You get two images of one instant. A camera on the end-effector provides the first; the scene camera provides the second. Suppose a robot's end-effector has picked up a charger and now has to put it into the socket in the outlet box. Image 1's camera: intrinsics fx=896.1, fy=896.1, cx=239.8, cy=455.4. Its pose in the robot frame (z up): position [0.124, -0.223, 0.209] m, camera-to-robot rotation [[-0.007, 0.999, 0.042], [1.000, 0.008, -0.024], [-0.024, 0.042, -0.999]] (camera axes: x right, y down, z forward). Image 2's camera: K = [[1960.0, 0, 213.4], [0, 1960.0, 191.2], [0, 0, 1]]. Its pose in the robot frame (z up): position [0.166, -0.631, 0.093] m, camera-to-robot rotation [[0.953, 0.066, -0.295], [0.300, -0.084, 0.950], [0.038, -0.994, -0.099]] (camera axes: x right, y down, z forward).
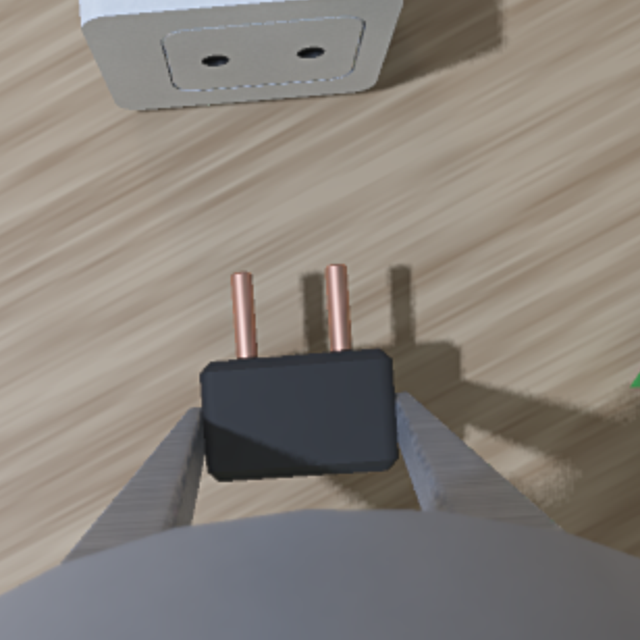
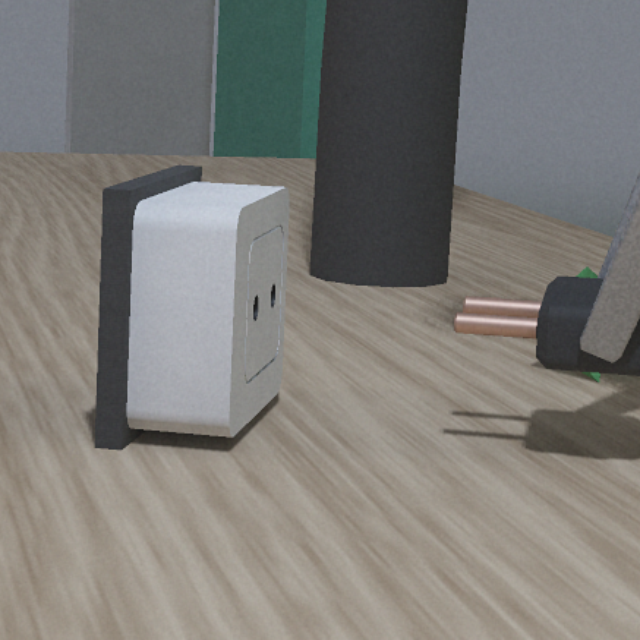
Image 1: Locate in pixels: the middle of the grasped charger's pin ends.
[288, 269]
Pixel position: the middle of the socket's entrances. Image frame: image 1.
[263, 56]
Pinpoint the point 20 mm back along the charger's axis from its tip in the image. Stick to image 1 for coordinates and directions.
[295, 368]
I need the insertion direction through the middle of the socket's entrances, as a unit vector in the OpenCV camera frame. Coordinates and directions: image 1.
[-0.07, -1.00, -0.04]
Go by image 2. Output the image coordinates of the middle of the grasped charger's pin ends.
[459, 313]
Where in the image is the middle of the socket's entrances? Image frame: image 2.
[264, 301]
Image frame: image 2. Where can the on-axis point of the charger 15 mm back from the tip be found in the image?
[530, 319]
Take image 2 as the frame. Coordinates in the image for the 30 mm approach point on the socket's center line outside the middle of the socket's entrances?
[401, 311]
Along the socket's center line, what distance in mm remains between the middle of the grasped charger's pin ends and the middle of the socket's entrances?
42 mm
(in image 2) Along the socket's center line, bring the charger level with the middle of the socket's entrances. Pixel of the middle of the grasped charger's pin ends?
[266, 300]
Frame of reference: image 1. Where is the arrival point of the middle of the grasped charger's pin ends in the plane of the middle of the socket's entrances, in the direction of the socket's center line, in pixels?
[273, 55]
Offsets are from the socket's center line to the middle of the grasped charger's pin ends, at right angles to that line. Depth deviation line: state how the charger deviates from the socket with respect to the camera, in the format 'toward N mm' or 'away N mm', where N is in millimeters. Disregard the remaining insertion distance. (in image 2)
away 2 mm
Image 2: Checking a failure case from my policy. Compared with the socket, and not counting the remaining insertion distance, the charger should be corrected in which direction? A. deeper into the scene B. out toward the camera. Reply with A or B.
B
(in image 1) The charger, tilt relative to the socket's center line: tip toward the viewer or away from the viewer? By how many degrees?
0.0°
